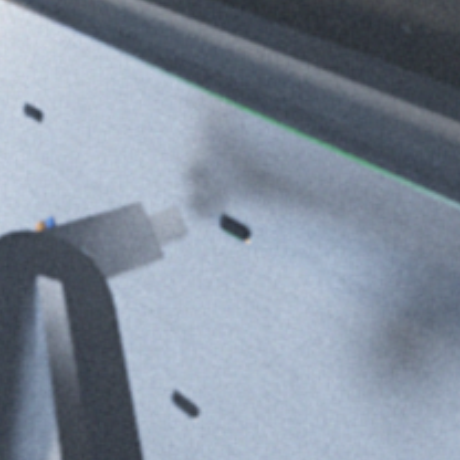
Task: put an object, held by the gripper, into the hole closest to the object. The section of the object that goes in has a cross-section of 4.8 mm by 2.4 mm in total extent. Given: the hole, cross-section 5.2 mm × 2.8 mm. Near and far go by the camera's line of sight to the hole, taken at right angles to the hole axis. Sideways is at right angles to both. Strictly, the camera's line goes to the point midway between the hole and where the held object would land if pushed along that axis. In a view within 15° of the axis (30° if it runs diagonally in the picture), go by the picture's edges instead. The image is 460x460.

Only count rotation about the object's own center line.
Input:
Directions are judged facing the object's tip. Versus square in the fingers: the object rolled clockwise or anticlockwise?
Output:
Anticlockwise
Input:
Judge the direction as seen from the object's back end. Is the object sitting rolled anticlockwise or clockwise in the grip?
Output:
Clockwise
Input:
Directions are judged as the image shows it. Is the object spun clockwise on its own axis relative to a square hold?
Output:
Yes
